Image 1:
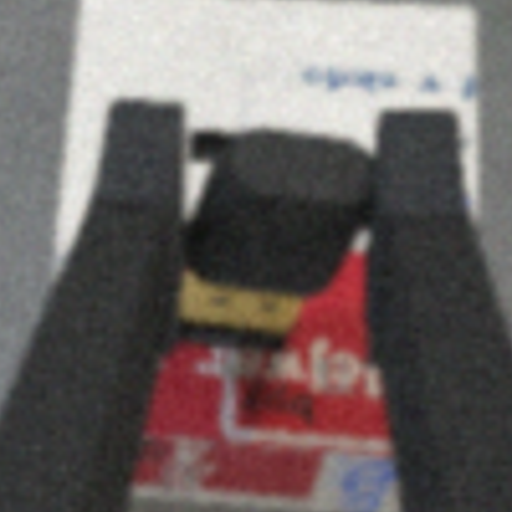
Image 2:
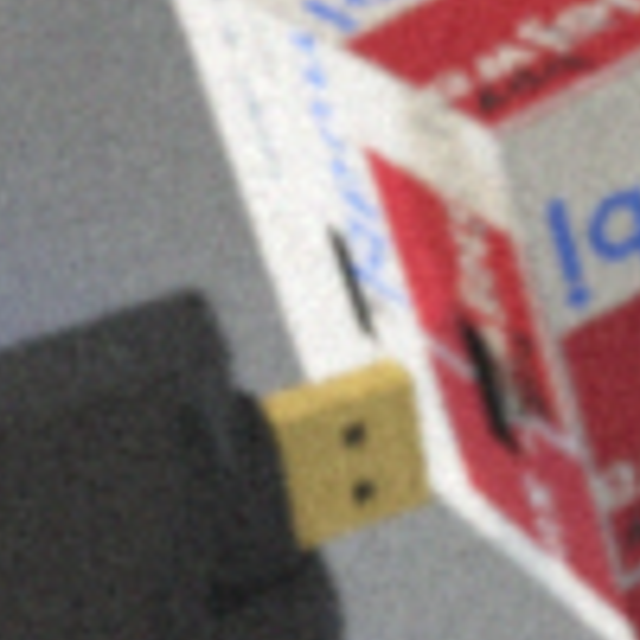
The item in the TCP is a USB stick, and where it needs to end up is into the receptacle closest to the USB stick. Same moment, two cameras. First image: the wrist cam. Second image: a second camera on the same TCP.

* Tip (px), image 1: (234, 306)
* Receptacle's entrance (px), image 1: (231, 329)
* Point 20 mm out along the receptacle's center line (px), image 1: (242, 256)
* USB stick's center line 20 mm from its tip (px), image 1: (274, 224)
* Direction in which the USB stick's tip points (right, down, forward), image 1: [-0.08, 0.47, 0.88]
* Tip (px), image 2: (413, 427)
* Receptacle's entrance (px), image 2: (488, 388)
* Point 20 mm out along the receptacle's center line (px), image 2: (265, 505)
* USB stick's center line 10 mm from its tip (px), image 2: (296, 469)
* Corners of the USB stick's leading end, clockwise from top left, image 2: (391, 351), (417, 374), (435, 503), (410, 478)
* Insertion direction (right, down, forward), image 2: [0.89, -0.47, 0.00]
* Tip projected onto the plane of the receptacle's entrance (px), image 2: (488, 388)
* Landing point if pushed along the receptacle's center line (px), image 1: (231, 329)
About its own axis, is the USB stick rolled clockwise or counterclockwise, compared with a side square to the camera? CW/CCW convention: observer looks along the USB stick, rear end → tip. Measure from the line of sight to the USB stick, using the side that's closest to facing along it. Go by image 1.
Counterclockwise
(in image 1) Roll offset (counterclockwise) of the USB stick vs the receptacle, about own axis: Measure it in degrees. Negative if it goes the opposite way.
0
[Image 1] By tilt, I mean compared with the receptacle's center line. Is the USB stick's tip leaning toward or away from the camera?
It's leaning toward the camera.
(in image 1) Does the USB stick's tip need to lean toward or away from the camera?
It needs to lean away from the camera.
